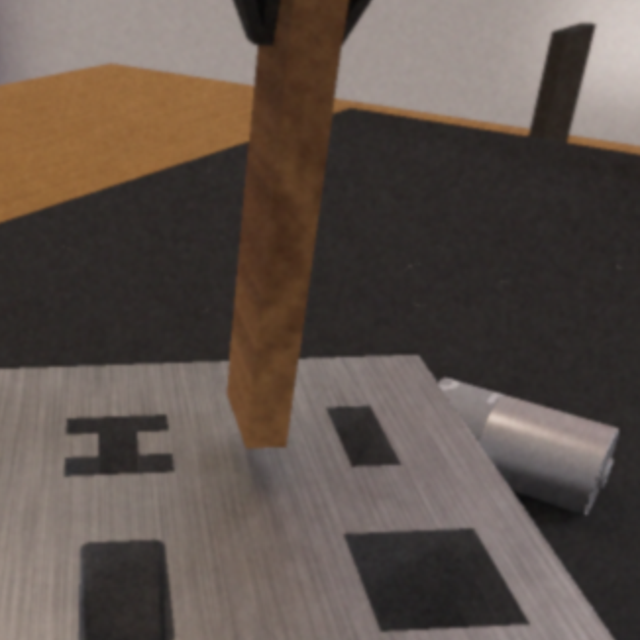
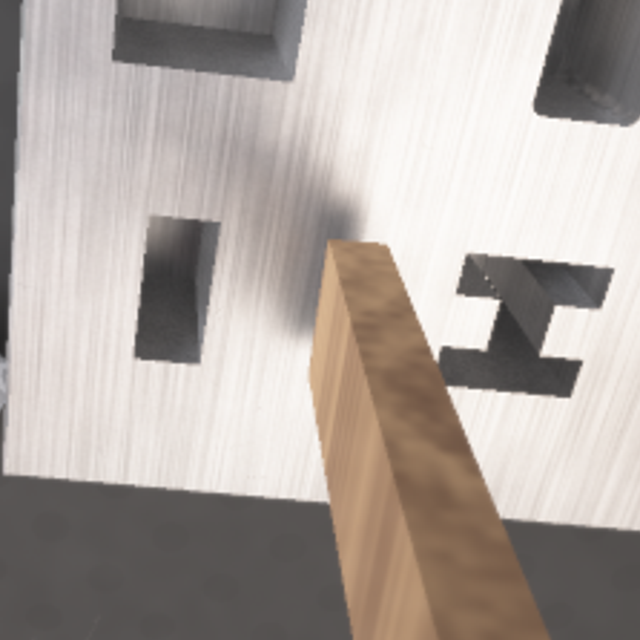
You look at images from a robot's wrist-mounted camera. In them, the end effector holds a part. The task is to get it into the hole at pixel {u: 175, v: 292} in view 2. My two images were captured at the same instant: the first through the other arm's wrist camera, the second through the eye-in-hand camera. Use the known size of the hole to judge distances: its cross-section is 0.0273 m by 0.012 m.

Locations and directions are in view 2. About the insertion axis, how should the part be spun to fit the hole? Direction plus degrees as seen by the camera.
CW 3°
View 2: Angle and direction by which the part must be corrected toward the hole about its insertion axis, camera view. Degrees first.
3° clockwise
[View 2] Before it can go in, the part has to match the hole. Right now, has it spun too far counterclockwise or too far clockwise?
counterclockwise
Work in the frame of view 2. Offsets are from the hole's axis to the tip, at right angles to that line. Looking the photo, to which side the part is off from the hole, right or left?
Right
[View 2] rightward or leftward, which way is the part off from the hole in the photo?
rightward
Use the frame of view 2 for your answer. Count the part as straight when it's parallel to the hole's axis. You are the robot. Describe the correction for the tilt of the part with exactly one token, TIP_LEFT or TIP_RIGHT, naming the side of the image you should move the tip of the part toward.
TIP_LEFT
